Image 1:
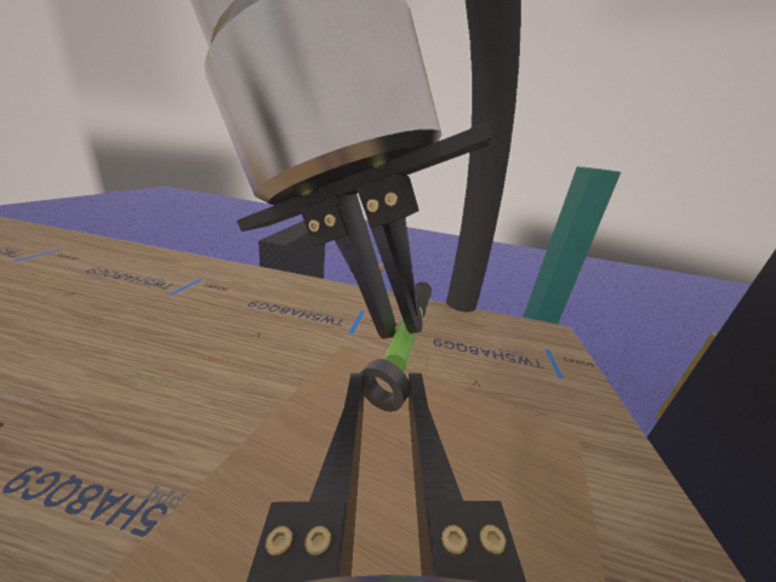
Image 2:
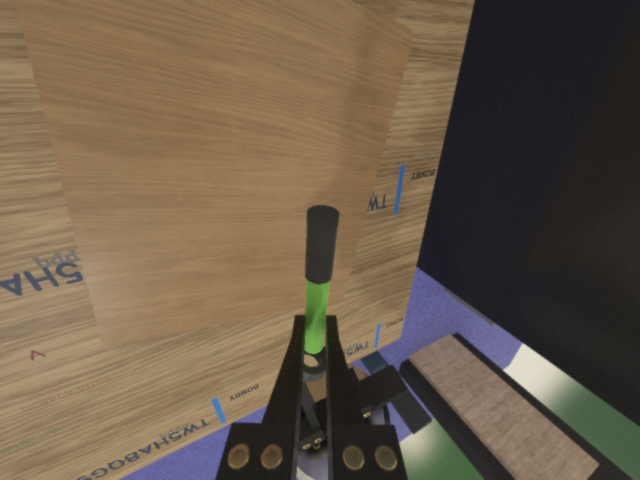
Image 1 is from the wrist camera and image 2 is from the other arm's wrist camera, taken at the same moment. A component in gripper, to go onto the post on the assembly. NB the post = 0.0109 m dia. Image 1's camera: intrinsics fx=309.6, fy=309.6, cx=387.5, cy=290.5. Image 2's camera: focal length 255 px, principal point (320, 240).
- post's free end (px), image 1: (395, 364)
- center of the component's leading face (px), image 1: (388, 380)
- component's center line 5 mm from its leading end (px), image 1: (382, 387)
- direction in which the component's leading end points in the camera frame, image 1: [0.50, -0.40, 0.77]
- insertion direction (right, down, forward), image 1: [0.25, -0.42, 0.87]
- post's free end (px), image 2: (313, 344)
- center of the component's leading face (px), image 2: (311, 356)
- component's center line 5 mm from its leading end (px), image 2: (308, 362)
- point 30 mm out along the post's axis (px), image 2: (310, 376)
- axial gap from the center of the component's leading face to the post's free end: 10 mm
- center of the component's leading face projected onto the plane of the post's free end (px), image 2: (312, 344)
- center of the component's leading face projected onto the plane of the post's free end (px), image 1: (394, 364)
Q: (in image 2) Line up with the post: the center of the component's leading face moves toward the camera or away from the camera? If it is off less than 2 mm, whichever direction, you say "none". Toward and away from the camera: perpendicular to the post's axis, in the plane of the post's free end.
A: none
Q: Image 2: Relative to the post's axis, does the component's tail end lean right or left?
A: left
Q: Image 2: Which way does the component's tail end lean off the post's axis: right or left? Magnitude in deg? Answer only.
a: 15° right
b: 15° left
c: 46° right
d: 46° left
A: b
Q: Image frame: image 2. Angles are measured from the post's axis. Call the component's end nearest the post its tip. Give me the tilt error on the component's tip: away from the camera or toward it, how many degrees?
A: Away from the camera, 5°
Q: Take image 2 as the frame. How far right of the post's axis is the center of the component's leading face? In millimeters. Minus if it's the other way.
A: 0
